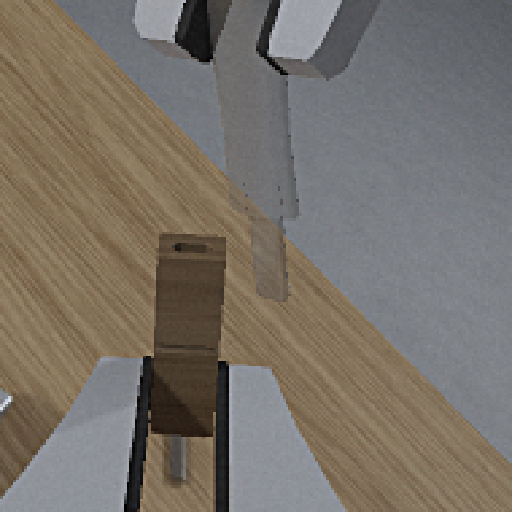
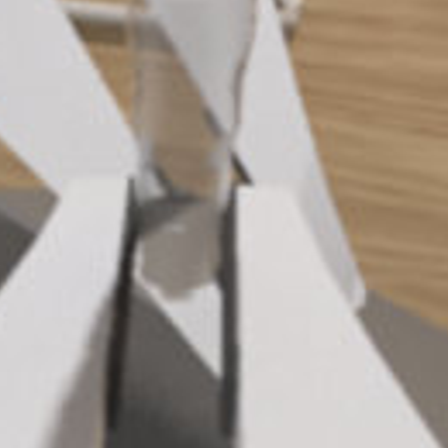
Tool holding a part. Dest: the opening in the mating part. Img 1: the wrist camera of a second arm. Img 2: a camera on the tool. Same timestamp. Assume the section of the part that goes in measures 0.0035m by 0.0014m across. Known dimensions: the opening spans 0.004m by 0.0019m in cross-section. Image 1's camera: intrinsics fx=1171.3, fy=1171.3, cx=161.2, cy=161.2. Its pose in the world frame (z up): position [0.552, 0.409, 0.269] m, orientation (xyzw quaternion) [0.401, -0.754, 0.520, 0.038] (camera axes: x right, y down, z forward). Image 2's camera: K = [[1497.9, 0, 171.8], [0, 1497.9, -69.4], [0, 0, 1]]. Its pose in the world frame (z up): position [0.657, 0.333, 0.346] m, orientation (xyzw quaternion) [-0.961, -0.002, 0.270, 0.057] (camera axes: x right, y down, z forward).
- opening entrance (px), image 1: (192, 246)
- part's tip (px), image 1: (273, 296)
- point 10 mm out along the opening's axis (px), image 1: (197, 161)
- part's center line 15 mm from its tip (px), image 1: (259, 160)
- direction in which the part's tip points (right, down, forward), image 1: [0.13, 0.88, 0.46]
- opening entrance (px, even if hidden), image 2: (290, 333)
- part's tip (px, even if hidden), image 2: (176, 295)
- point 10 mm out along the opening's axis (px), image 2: (284, 325)
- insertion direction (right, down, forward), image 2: [0.13, 0.33, 0.93]
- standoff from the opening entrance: 0.4 mm
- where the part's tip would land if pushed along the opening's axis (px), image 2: (177, 295)
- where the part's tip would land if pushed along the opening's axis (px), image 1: (273, 299)
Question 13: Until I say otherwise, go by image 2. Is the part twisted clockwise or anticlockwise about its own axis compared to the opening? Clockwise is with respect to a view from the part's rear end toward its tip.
clockwise
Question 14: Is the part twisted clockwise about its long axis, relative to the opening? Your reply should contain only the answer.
yes
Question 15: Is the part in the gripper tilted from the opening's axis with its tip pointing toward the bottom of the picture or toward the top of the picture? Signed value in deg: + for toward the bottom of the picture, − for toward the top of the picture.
6
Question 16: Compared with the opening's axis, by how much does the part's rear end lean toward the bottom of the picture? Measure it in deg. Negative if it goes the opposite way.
-6
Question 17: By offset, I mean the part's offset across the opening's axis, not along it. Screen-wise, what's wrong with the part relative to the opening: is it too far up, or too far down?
It's too far up on the screen.
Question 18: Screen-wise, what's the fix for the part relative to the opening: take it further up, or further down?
Take it further down on the screen.
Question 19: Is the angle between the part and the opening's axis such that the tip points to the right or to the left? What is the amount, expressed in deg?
left, 8°
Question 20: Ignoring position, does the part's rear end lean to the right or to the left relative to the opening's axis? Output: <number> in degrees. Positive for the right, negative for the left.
8
